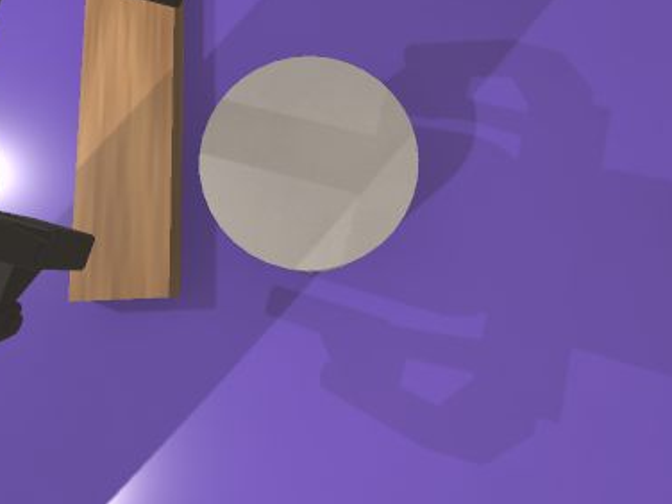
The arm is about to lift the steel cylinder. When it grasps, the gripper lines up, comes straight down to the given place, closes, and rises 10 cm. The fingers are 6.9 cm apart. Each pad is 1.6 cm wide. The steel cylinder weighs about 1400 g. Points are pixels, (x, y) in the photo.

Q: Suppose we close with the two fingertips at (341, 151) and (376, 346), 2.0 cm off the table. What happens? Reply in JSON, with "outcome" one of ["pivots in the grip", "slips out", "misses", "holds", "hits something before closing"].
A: {"outcome": "hits something before closing"}
